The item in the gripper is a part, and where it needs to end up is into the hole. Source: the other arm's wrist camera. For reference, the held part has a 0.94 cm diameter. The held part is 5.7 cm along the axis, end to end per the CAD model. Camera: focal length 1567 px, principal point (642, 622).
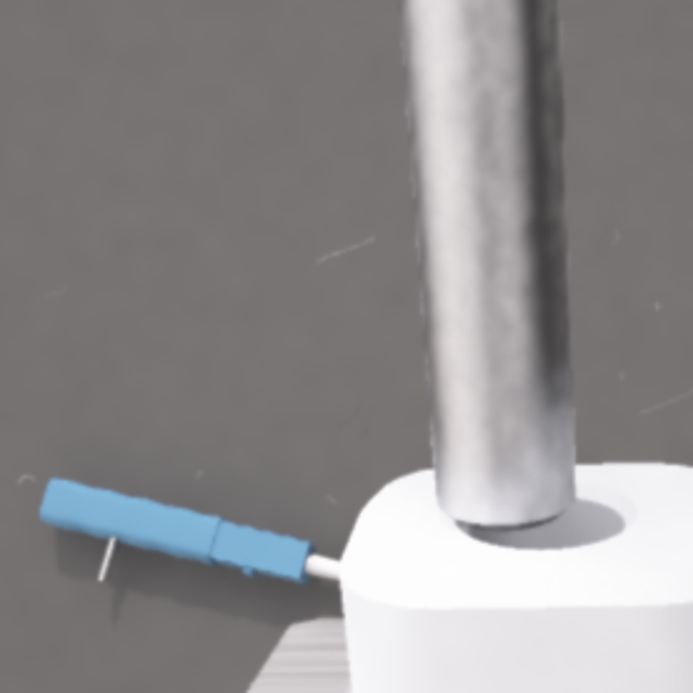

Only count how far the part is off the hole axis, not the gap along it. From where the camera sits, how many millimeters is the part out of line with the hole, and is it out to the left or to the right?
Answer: 2.6 mm, to the left

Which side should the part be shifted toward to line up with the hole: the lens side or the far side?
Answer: the lens side
